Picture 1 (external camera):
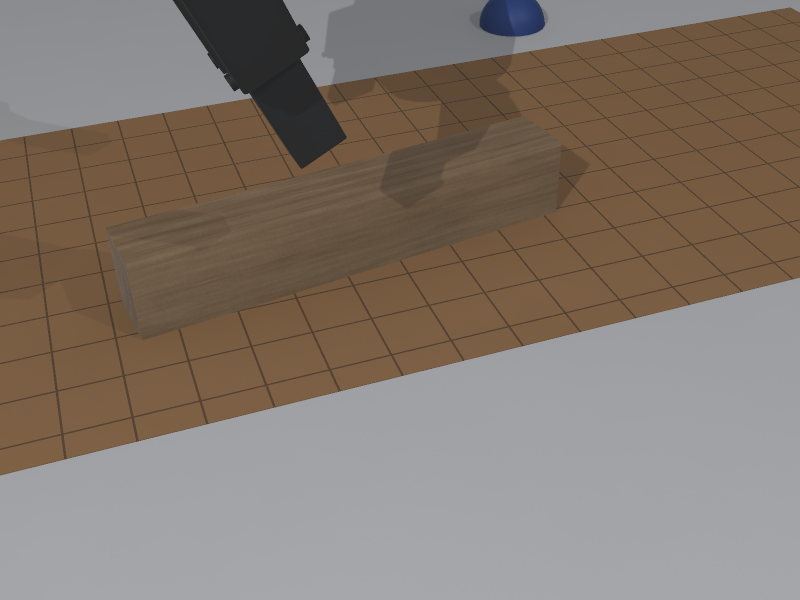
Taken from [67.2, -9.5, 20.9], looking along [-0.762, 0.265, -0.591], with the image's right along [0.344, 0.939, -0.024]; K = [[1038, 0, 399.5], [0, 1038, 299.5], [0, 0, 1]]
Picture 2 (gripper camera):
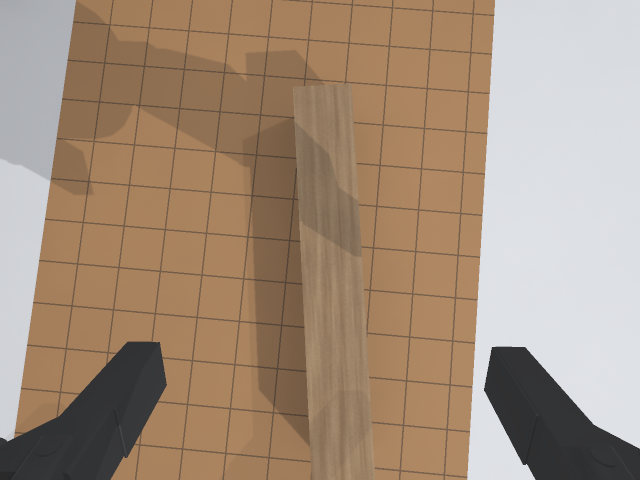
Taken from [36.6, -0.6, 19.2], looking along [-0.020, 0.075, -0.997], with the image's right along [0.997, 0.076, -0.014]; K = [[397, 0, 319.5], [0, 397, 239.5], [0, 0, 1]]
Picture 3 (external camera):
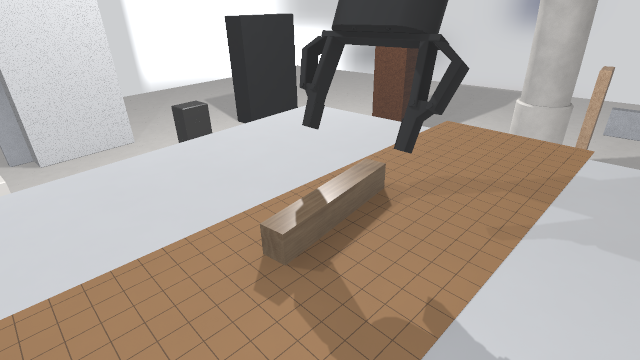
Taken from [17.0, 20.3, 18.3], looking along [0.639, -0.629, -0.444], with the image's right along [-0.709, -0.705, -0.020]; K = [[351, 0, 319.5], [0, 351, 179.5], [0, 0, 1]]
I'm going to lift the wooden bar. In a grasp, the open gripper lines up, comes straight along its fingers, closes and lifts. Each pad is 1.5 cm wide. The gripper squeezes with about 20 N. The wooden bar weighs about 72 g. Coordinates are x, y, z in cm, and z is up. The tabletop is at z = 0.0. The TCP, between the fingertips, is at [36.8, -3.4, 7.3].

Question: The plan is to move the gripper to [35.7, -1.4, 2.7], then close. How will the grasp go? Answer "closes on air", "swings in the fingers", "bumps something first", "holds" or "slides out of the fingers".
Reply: holds

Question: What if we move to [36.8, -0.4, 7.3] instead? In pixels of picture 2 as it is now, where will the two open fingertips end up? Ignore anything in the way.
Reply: [174, 263] and [491, 267]
